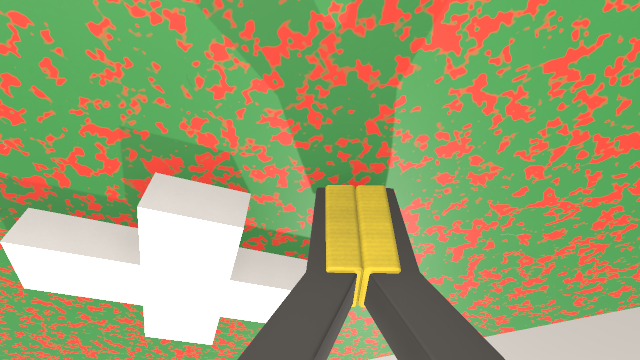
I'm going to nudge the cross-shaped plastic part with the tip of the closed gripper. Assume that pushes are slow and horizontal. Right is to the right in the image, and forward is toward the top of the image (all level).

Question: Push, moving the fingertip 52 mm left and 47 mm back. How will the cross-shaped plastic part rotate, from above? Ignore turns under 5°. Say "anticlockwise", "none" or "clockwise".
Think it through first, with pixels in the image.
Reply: The push goes from (353, 205) to (212, 286).
In the image, it goes mostly left.
The center of mass is at (189, 276).
The push's line passes below the center of mass.
Pushing left, below the center of mass, turns it clockwise.
Answer: clockwise

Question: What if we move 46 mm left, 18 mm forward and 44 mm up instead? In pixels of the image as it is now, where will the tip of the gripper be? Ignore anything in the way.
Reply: (101, 326)

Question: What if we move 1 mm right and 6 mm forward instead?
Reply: (358, 192)
